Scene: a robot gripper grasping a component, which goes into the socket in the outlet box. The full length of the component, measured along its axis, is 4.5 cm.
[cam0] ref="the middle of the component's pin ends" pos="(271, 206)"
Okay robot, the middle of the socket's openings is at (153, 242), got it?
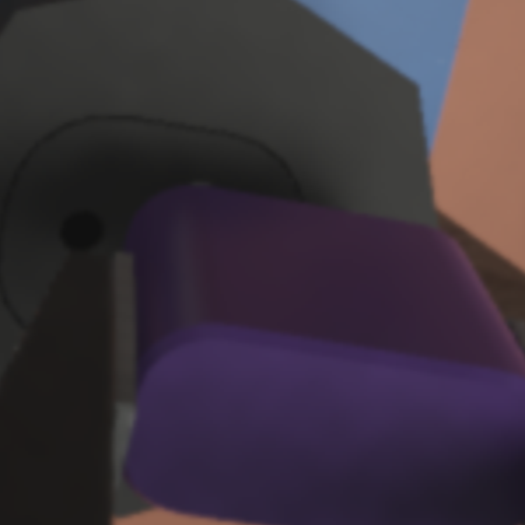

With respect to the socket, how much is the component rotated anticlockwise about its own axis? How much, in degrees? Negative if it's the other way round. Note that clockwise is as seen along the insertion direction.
2
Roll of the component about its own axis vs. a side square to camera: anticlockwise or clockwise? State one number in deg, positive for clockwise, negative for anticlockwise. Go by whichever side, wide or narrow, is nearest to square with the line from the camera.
27
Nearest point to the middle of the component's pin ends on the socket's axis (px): (155, 247)
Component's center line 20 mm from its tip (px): (295, 293)
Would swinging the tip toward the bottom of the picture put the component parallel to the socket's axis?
Yes
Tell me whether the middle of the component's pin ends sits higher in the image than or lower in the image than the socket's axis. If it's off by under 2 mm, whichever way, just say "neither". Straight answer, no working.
Higher
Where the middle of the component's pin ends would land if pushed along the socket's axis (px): (268, 202)
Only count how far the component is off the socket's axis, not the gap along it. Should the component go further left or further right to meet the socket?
left
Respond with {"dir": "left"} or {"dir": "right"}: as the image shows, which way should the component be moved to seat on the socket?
{"dir": "left"}
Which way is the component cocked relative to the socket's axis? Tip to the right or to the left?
Right
